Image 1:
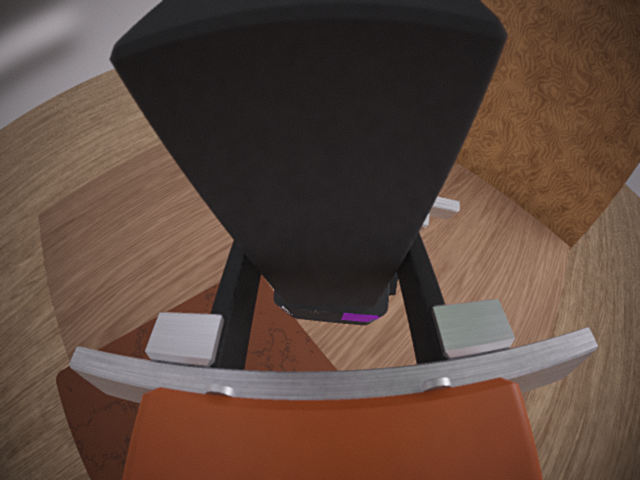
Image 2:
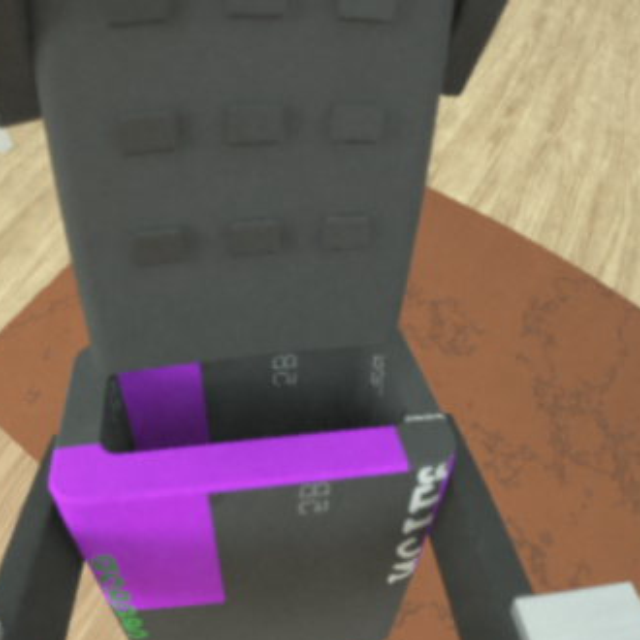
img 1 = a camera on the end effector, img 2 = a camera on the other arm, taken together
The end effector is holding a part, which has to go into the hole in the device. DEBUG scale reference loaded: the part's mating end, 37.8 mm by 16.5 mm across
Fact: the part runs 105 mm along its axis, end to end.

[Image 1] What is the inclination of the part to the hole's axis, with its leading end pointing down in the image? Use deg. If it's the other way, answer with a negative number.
+3.4
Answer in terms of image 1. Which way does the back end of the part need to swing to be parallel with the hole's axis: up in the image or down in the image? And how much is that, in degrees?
3.4 deg down
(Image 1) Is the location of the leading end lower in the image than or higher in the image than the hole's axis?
lower
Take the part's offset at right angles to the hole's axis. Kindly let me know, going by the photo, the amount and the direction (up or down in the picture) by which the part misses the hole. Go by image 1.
Down, 6.4 mm
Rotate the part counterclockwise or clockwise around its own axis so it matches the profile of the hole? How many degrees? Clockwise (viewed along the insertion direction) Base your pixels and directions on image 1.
3.5 deg clockwise
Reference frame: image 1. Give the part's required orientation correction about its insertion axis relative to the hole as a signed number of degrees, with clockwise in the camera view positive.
3.5°
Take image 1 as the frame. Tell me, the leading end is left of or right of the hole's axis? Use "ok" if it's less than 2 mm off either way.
ok
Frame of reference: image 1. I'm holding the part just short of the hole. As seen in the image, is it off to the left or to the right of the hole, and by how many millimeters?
To the left, 0.7 mm
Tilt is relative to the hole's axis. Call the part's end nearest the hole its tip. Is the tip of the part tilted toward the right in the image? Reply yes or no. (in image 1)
yes
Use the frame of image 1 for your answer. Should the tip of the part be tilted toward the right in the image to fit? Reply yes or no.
no
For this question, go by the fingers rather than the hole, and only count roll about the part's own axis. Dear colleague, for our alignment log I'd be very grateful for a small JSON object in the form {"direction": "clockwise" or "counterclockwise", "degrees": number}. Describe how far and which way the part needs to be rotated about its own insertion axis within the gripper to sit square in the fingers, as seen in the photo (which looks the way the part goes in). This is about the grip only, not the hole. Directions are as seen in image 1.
{"direction": "counterclockwise", "degrees": 4.5}
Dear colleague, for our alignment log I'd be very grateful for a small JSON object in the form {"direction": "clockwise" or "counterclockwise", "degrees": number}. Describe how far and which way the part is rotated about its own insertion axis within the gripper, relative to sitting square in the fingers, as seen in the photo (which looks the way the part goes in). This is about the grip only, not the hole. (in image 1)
{"direction": "clockwise", "degrees": 4.5}
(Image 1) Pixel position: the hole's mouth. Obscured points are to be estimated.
(332, 274)
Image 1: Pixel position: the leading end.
(330, 286)
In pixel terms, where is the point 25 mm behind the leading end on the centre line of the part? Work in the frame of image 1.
(328, 265)
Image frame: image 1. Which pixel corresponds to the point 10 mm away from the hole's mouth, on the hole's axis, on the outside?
(332, 268)
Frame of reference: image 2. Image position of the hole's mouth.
(250, 392)
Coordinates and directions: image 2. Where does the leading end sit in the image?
(242, 322)
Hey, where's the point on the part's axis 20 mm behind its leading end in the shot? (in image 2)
(240, 179)
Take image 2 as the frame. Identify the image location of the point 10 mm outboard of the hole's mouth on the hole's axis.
(246, 328)
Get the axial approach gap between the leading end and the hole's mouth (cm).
0.66
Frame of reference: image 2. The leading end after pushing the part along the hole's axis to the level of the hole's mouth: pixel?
(245, 362)
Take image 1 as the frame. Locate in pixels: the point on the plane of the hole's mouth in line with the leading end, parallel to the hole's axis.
(330, 289)
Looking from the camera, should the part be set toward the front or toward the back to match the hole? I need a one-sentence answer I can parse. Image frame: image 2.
It should be set toward the front.
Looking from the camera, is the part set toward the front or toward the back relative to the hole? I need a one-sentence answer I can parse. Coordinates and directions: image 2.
It is set toward the back.
